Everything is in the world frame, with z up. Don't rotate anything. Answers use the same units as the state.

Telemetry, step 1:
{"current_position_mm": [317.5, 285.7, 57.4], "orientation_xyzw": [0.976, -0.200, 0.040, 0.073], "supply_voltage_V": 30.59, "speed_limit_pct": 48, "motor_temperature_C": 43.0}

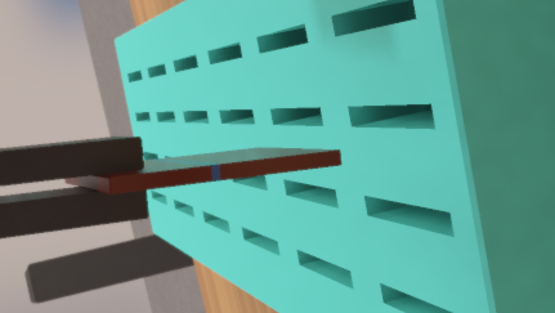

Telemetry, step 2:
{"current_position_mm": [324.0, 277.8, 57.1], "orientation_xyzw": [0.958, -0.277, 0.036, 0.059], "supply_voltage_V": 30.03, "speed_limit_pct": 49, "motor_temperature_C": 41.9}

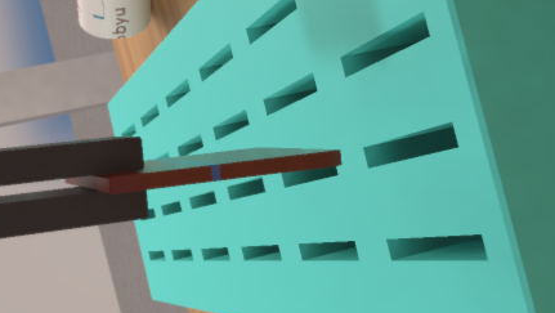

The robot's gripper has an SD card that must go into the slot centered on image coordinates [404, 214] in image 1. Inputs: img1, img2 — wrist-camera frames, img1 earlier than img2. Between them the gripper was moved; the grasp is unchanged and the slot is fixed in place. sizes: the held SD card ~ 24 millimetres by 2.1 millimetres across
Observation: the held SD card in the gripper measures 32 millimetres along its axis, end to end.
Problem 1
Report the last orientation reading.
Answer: [0.958, -0.277, 0.036, 0.059]

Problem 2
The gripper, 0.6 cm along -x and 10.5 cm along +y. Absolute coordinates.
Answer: [318.0, 382.8, 57.1]

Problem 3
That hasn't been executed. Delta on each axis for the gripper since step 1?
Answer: [6.5, -7.9, -0.3]
